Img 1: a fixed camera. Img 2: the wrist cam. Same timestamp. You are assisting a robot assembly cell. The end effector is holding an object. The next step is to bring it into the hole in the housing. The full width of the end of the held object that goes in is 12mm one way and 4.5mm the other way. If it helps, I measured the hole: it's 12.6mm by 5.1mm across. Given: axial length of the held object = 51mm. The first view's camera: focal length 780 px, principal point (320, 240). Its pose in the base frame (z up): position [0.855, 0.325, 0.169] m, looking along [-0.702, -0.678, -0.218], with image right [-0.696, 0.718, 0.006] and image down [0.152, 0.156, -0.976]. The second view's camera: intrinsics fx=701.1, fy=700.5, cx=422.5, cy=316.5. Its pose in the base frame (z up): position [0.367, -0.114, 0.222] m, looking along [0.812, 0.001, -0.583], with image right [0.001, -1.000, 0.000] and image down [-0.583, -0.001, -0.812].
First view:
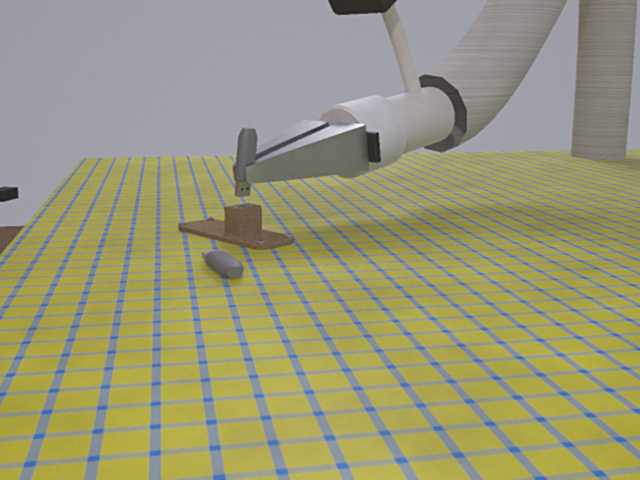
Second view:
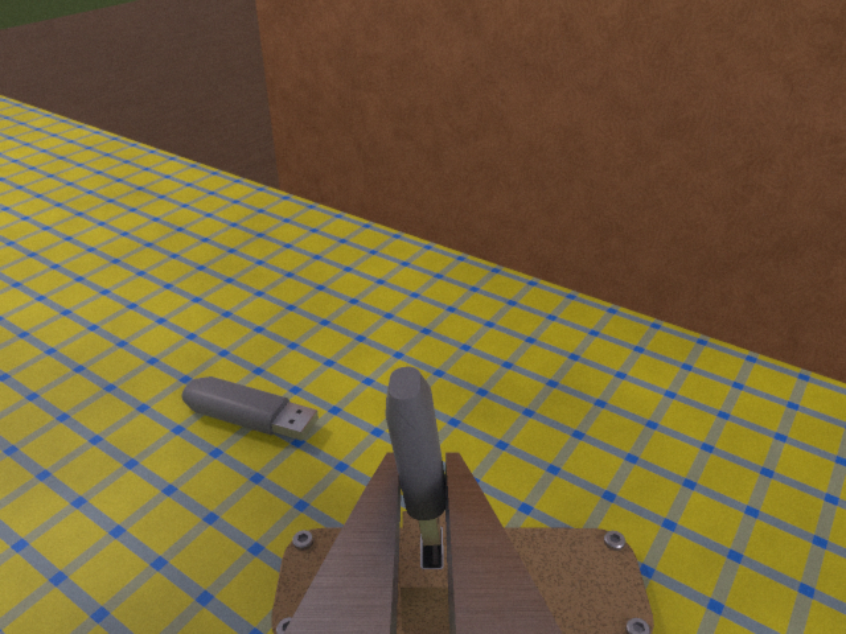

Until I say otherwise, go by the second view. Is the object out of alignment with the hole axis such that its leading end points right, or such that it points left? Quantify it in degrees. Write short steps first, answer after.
Leading end at (431, 525)
50 mm back along its center line: (405, 384)
If it were straight, that would be at (433, 376)
The difference has a component of 28.1 px left
At about 4.69 px/mm, that's 28.1 / 4.69 = 6.0 mm
Its back end leans asin(6.0 / 50) = 7° that way, so its leading end points right
Answer: 7 degrees right
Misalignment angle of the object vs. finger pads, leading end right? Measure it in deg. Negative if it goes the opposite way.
7
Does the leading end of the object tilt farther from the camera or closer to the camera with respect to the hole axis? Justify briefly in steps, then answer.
If it were straight, the object would be seen about 38° from end-on
It's seen about 36° from end-on
Its back end leans 38 - 36 = 2° closer to the camera, so its leading end points farther from the camera
Answer: farther
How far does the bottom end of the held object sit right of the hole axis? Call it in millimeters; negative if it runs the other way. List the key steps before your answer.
Leading end at (431, 525), hole at (431, 547)
Gap along the axis ≈ 8.0 mm
Pushed straight in, it lands at (431, 544)
Its miss has a component of 0.3 px left
Scale that way ≈ 3.81 px/mm
Offset = 0.3 / 3.81 = 0.1 mm
Answer: -0.1
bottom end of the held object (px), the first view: (242, 195)
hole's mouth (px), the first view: (243, 206)
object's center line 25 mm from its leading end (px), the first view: (245, 162)
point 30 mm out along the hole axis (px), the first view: (242, 166)
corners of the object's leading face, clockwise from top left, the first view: (234, 195), (246, 194), (250, 195), (238, 196)
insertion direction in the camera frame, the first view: [-0.01, 0.98, 0.22]
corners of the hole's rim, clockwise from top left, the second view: (422, 527), (441, 527), (442, 568), (422, 568)
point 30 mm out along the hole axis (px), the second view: (432, 468)
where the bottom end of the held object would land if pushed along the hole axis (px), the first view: (242, 206)
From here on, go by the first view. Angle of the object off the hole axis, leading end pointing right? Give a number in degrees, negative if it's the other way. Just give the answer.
-6
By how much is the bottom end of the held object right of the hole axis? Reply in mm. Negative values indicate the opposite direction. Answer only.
-0.5
